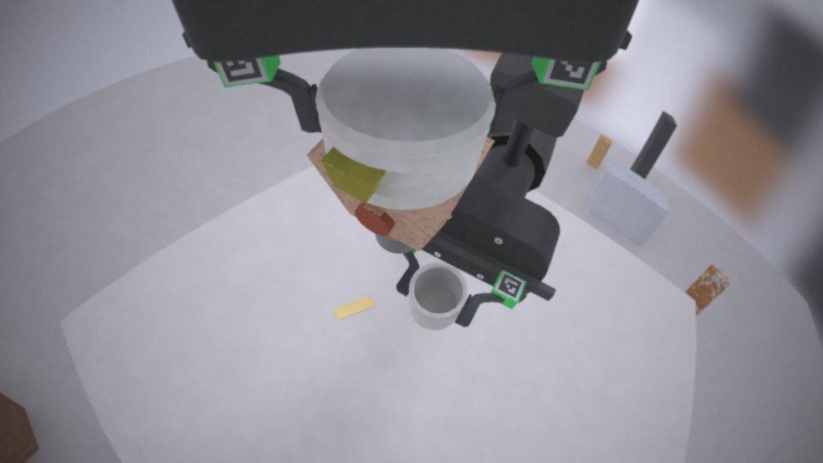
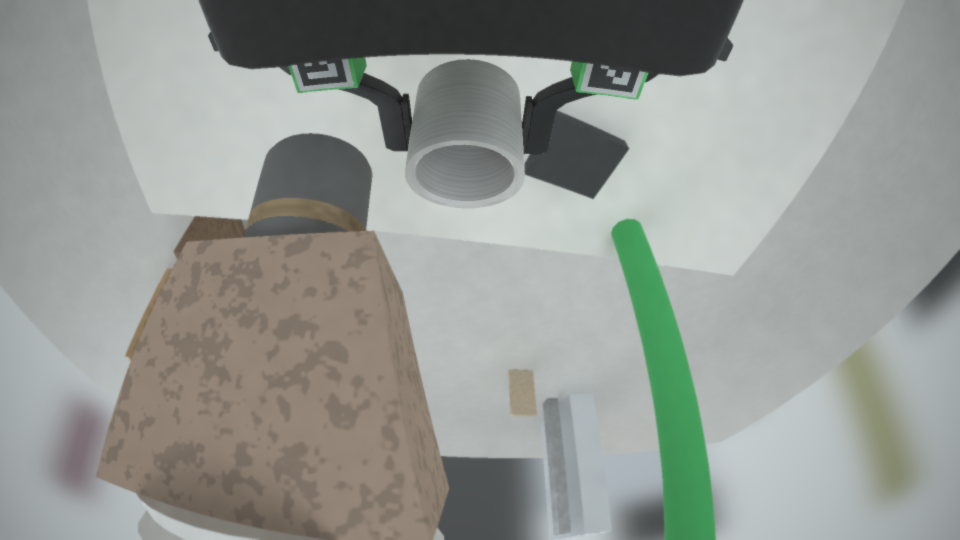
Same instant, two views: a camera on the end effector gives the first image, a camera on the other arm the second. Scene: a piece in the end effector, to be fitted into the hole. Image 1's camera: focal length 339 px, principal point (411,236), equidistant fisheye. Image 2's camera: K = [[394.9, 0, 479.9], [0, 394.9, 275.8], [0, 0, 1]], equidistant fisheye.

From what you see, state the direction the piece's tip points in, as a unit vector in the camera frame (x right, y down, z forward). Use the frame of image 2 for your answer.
[-0.03, -0.93, 0.36]
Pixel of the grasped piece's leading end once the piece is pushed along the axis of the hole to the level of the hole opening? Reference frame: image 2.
(325,144)
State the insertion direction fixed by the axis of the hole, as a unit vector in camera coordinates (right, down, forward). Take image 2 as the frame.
[0.01, -0.94, 0.35]
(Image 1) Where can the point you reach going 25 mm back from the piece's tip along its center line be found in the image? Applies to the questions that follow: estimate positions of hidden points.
(399,209)
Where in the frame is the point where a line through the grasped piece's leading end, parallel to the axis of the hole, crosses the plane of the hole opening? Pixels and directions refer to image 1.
(399,239)
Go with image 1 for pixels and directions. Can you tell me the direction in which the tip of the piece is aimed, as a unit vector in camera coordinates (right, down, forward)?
[-0.06, 0.46, 0.89]
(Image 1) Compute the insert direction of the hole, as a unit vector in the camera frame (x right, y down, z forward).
[-0.01, 0.47, 0.88]
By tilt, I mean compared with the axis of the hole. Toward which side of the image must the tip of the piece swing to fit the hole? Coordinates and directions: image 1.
Right
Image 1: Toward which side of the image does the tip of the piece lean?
Left
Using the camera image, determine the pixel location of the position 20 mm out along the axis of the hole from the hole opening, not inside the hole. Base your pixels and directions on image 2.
(461,246)
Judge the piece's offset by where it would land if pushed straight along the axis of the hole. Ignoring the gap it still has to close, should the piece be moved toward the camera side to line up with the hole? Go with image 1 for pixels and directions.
Yes
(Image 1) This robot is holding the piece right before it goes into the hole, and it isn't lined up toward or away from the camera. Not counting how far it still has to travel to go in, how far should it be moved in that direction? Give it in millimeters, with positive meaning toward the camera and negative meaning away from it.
+29 mm
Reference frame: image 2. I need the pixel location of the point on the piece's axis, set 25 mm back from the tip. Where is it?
(301,266)
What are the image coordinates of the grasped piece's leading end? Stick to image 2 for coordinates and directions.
(318,168)
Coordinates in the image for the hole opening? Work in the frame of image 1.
(438,289)
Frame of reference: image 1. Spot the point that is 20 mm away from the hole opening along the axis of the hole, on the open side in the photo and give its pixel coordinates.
(441,275)
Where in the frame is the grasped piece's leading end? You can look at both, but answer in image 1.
(398,233)
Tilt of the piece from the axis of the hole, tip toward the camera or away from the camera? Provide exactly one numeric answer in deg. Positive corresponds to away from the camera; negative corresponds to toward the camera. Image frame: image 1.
0
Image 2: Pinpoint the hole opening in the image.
(464,178)
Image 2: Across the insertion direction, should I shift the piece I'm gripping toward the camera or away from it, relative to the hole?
I should shift it away from the camera.
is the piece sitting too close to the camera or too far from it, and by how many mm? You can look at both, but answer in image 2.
too close to the camera, 7 mm
